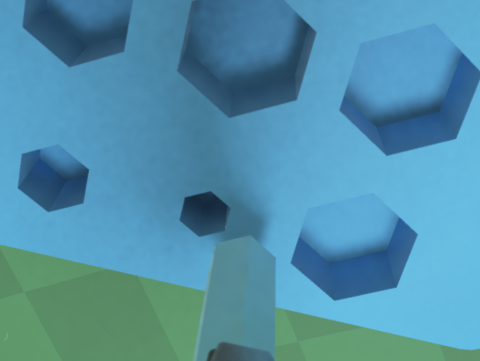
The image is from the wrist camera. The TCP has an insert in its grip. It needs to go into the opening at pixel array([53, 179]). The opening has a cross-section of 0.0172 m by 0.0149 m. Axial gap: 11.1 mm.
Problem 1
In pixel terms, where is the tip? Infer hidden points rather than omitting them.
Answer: (242,263)

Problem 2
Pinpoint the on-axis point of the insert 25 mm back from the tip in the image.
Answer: (235,333)

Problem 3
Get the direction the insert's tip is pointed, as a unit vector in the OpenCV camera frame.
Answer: [0.06, -0.38, 0.92]

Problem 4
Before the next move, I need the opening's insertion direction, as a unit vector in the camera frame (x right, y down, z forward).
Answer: [0.05, -0.42, 0.91]

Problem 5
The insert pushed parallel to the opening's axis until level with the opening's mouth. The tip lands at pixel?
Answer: (243,236)

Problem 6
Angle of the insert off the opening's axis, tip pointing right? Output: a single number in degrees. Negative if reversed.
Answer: +1.3

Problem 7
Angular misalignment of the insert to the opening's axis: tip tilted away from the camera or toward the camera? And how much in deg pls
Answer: away, 2.1°

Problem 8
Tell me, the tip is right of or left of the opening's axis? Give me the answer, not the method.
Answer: right

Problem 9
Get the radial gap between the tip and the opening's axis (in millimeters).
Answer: 44 mm
